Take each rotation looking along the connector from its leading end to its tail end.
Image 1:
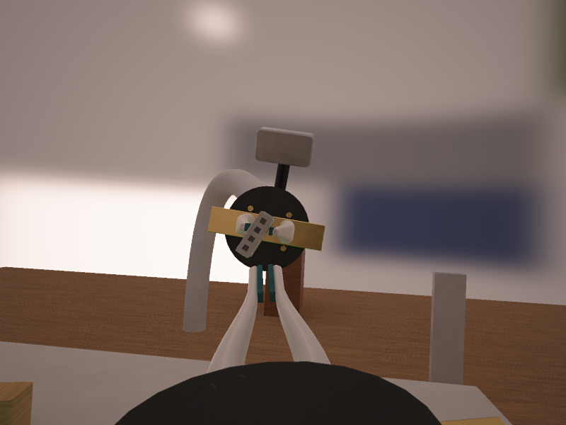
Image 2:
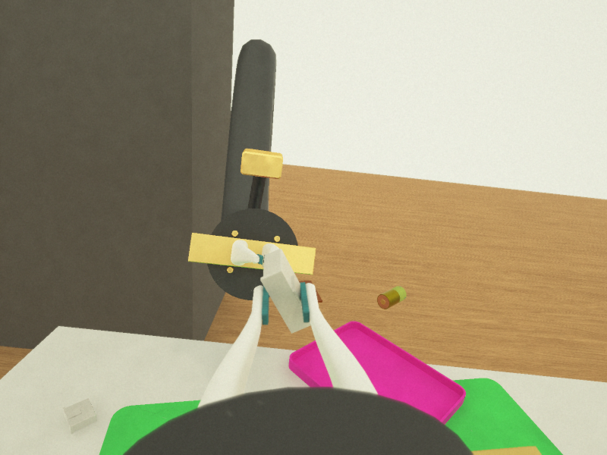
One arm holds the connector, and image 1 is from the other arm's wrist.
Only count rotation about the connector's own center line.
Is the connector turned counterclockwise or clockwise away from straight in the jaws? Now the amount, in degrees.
Clockwise, 23°
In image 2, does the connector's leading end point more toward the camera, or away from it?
Away
